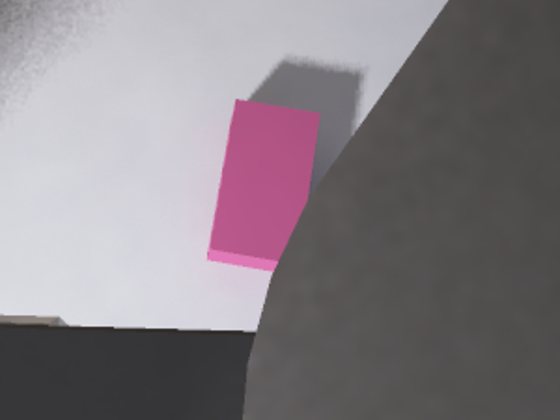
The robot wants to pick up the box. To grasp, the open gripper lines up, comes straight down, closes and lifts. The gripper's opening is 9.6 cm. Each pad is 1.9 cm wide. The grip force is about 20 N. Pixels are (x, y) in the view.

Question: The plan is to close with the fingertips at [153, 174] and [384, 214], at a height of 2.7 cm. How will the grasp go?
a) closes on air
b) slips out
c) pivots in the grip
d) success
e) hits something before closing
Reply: a
